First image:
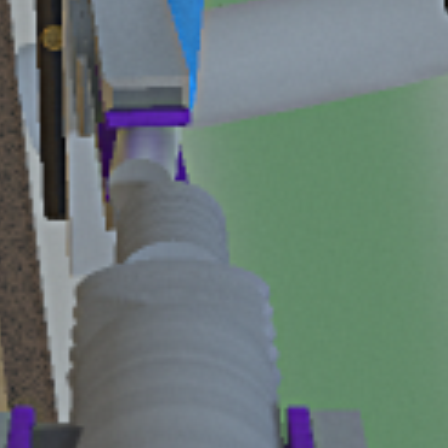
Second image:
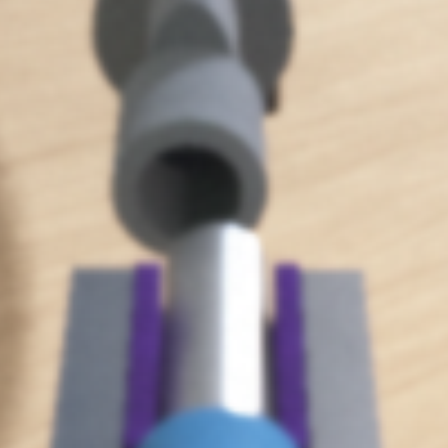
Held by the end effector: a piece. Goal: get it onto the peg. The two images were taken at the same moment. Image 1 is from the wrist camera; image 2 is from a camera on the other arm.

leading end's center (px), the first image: [171, 228]
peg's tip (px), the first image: [140, 188]
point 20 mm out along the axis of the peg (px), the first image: [129, 262]
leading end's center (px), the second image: [189, 193]
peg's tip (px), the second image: [215, 271]
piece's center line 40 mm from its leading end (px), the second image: [193, 23]
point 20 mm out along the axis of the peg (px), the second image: [215, 178]
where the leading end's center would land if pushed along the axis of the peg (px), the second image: [188, 225]
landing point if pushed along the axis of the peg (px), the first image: [173, 205]
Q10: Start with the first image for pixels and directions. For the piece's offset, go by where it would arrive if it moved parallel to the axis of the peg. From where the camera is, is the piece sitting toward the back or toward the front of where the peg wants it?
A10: back
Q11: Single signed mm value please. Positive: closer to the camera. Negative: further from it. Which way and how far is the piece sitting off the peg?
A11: -1.8
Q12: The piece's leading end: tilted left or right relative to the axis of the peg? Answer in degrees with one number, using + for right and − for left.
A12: -3
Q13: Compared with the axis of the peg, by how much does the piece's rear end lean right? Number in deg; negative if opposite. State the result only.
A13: 3
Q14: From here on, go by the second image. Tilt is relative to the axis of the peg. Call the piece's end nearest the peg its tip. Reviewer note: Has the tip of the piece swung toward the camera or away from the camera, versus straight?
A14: The tip has swung 3° away from the camera.
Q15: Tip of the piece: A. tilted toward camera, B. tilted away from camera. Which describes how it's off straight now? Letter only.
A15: B
